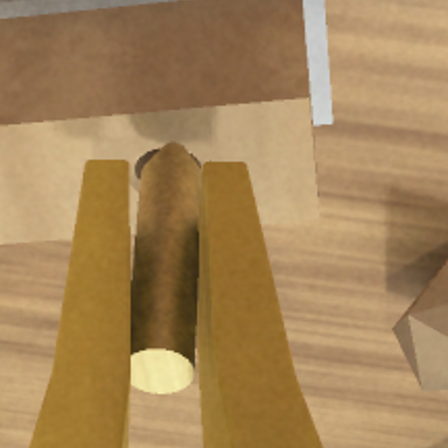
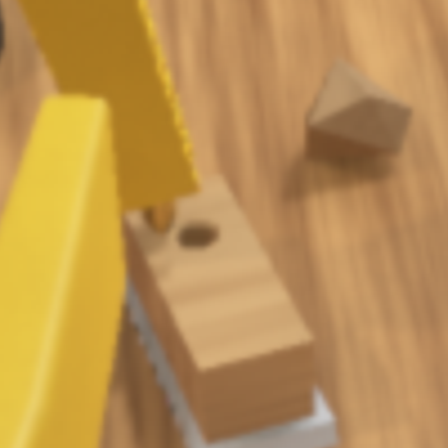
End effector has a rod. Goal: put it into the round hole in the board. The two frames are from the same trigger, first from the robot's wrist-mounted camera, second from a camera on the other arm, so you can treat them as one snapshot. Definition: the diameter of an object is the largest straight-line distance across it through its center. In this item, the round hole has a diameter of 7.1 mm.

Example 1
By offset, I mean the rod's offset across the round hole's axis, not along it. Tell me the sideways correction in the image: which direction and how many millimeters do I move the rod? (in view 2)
Right, 5 mm
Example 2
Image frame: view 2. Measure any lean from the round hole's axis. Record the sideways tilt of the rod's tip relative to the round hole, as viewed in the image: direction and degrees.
Right, 5.2°
